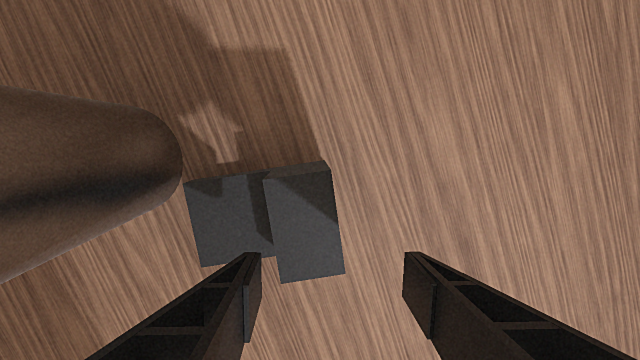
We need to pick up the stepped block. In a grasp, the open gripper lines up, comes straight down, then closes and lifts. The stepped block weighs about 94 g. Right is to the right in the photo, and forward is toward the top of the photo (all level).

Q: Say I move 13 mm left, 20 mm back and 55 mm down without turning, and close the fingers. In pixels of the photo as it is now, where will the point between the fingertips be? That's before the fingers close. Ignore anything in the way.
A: (300, 262)

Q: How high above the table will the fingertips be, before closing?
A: 20 mm

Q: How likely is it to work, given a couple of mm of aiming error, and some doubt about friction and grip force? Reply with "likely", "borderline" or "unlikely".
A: borderline
